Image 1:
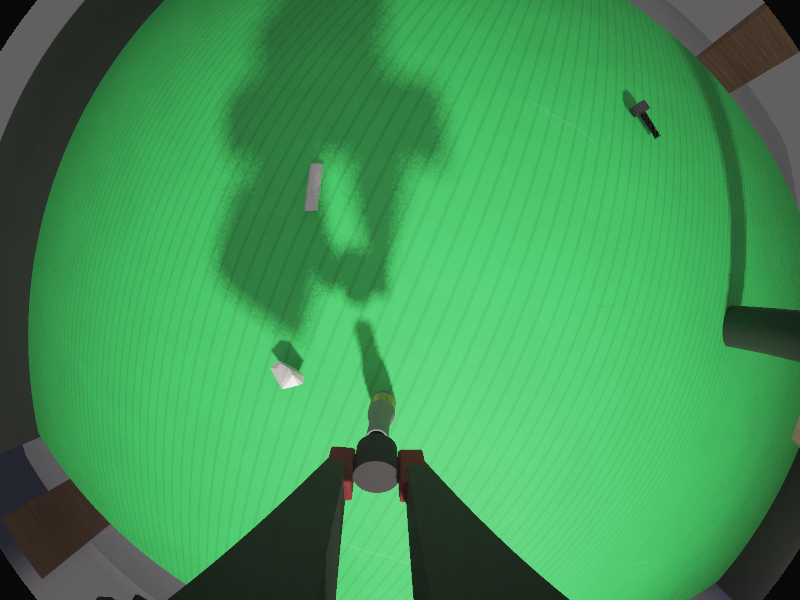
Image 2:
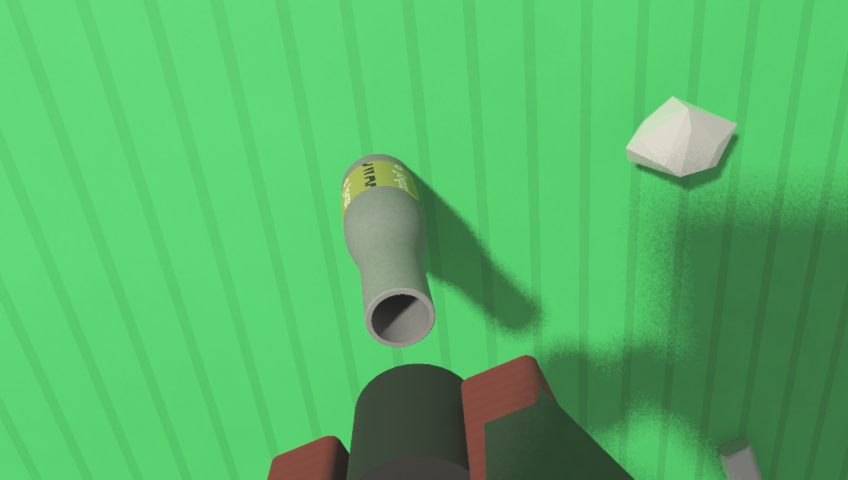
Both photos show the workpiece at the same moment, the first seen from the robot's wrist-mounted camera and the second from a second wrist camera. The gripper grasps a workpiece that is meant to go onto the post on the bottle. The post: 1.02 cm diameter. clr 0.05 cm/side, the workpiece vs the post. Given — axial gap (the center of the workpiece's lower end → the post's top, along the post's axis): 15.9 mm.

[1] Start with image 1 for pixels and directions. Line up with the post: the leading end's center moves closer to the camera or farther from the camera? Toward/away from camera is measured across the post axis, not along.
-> Farther
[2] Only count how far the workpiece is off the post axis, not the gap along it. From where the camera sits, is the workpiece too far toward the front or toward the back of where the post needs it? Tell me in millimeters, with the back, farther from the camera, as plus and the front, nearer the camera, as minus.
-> -3.9 mm
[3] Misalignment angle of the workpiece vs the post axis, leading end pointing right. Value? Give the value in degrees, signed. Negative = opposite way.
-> -5
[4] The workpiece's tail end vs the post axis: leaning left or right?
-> Right
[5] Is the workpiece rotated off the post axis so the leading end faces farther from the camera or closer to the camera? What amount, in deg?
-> Closer, 6°
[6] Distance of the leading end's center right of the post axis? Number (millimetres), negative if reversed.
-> +0.7
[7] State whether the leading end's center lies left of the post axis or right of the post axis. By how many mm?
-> Right, 0.7 mm
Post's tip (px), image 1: (376, 438)
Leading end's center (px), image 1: (376, 449)
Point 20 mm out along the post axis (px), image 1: (372, 462)
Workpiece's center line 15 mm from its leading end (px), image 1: (376, 474)
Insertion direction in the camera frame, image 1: [0.01, -0.03, 1.00]
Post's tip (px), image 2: (400, 319)
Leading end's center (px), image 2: (417, 415)
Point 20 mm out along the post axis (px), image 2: (416, 413)
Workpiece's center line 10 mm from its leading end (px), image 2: (418, 470)
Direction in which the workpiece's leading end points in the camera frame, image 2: [-0.01, -0.41, 0.91]
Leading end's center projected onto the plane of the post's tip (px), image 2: (404, 341)
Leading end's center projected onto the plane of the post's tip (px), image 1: (379, 431)
